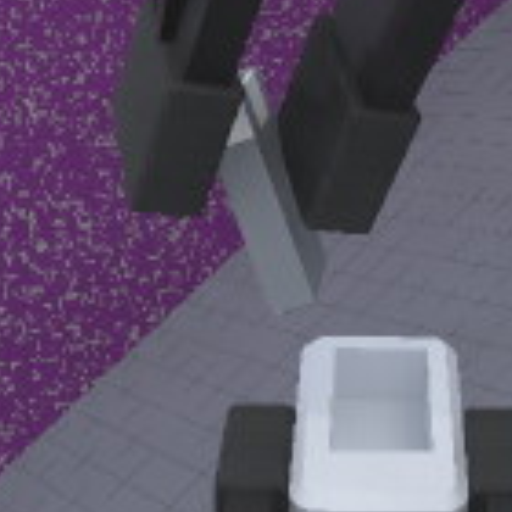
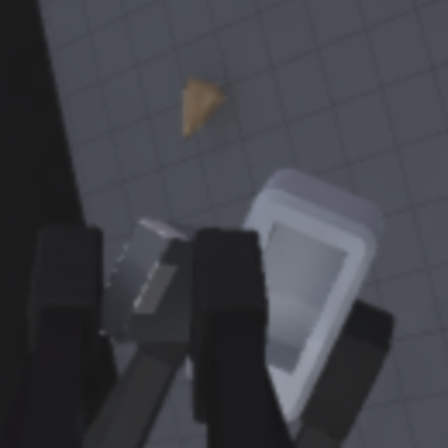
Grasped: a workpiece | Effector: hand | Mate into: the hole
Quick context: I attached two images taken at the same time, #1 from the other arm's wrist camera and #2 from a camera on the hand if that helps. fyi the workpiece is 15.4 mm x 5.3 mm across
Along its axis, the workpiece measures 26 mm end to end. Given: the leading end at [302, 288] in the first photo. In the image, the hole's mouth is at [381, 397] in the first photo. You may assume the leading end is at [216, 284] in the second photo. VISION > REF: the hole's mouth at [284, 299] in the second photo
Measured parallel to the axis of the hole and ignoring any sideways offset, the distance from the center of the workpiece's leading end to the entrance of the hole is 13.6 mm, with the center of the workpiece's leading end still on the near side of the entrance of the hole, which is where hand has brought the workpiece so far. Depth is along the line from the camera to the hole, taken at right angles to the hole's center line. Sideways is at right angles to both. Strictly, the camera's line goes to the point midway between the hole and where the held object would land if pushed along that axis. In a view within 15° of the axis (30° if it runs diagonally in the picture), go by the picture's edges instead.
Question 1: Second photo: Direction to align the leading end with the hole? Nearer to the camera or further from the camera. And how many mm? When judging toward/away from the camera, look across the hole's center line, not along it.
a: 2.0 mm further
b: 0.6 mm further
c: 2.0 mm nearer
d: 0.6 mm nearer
a
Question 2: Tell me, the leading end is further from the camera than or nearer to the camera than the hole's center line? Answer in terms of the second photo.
nearer
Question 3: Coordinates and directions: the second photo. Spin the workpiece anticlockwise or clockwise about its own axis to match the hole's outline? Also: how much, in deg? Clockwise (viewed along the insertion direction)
anticlockwise, 2°
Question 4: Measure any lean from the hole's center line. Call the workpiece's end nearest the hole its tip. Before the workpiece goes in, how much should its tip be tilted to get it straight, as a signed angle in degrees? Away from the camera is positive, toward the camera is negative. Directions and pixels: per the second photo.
-9°
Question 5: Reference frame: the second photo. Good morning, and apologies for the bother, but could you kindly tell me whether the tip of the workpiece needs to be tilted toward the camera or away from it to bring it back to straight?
Toward
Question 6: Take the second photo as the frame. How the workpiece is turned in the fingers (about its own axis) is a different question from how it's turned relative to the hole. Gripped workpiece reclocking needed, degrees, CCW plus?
+28°
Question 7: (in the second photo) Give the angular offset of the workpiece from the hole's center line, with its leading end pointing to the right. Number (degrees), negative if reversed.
20
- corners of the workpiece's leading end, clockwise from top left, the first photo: [289, 273], [328, 261], [316, 304], [273, 317]
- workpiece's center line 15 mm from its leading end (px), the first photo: [259, 172]
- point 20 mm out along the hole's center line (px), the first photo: [384, 254]
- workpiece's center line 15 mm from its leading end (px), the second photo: [168, 282]
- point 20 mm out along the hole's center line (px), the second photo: [262, 344]
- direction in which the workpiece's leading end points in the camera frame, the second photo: [0.50, 0.19, 0.85]
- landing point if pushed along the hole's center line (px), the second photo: [234, 257]
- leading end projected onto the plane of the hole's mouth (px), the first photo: [303, 382]
